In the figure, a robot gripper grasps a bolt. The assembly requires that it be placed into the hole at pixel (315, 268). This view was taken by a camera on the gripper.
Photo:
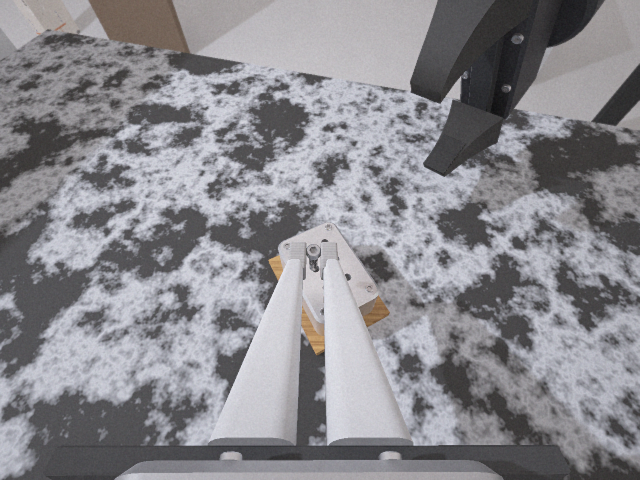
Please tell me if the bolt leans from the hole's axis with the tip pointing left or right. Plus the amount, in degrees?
2° left
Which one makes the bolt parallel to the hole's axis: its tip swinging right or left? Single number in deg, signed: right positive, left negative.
2
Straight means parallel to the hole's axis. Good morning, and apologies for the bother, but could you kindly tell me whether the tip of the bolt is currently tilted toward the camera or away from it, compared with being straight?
Away
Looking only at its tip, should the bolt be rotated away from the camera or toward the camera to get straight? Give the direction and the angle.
Toward the camera, 6°
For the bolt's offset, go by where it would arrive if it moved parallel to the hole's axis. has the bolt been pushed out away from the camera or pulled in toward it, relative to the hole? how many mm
pulled in toward the camera, 9.6 mm
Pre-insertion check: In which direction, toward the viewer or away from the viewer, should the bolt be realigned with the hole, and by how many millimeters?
Away from the viewer, 9.6 mm
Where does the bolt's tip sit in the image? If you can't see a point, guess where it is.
x=313, y=267
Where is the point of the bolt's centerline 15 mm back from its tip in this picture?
x=313, y=254
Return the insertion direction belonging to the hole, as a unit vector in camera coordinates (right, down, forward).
[0.01, 0.53, 0.85]
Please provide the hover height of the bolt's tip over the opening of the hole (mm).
20.6
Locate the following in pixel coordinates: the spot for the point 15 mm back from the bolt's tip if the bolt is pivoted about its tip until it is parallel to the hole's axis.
x=312, y=251
